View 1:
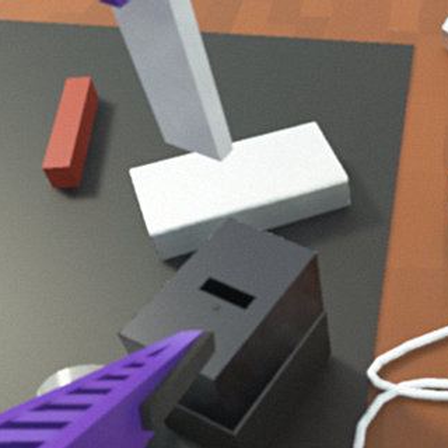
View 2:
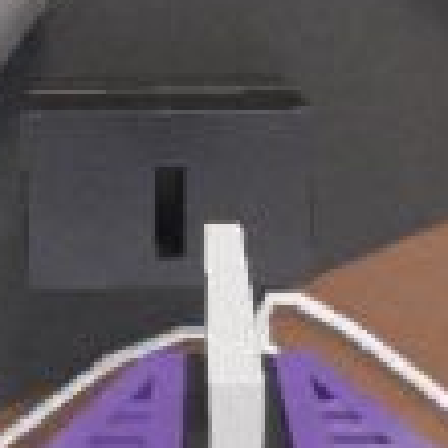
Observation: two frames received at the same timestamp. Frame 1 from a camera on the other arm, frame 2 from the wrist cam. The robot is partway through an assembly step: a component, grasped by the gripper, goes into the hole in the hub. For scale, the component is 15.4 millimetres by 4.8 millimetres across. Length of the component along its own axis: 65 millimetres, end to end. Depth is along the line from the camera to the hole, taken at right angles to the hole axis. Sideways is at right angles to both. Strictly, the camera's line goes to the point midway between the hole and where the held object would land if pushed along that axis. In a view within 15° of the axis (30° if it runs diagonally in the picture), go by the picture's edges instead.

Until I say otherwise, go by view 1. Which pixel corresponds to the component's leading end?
[199, 146]
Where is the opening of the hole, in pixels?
[227, 293]
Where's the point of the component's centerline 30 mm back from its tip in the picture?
[156, 21]
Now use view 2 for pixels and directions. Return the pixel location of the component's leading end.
[222, 277]
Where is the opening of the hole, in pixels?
[170, 212]
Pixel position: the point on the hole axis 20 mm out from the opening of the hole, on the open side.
[176, 239]
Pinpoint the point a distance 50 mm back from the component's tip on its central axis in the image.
[231, 404]
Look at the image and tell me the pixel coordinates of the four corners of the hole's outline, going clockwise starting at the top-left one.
[154, 167], [185, 166], [185, 257], [156, 258]
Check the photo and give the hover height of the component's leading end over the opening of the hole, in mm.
45.6 mm
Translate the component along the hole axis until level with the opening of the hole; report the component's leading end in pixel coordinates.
[200, 210]
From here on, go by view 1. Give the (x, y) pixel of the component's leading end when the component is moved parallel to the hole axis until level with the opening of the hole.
[237, 279]
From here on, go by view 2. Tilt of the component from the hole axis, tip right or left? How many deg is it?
right, 4°
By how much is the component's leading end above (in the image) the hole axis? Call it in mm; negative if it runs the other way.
+0.4
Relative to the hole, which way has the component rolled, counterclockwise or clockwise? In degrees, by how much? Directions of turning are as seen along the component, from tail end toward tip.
0°
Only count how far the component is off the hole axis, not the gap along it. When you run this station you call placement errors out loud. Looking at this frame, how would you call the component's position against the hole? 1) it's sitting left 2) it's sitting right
2
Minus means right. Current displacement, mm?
-5.2 mm
